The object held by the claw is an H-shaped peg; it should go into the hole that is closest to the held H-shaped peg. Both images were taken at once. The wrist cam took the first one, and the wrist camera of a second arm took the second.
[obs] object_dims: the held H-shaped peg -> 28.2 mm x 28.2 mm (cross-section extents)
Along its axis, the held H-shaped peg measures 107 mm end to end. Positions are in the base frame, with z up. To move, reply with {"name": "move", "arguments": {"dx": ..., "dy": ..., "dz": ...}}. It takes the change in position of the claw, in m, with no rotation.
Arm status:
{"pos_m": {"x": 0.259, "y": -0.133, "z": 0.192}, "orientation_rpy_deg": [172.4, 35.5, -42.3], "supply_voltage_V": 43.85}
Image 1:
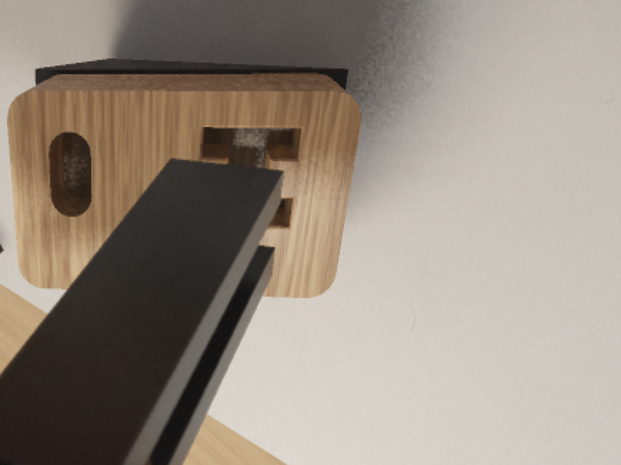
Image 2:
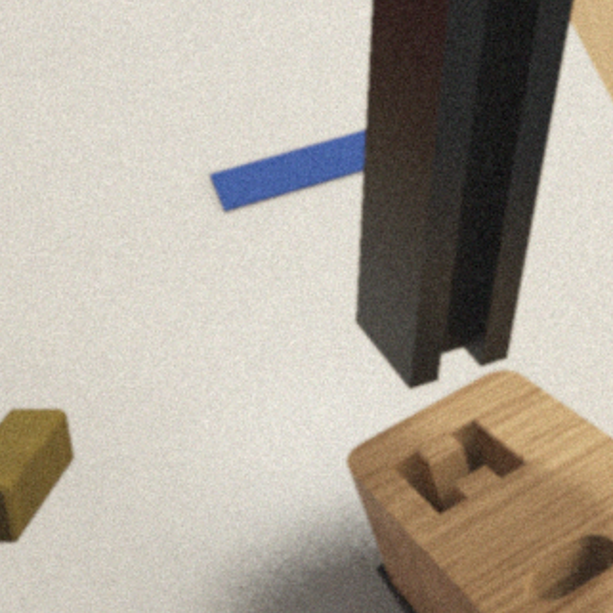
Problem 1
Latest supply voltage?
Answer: 43.85 V

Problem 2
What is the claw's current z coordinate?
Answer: 0.192
